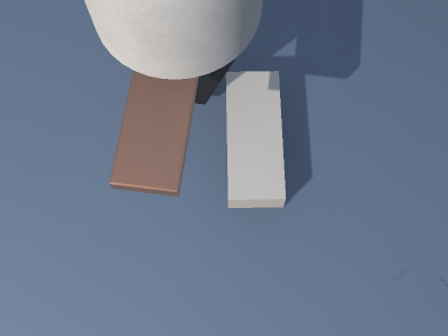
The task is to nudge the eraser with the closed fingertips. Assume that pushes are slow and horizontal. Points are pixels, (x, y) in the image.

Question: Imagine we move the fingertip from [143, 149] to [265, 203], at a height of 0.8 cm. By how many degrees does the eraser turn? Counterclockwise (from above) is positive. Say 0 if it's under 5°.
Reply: 35

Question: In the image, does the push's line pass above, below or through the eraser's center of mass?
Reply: Below it

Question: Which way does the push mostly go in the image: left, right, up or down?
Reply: right
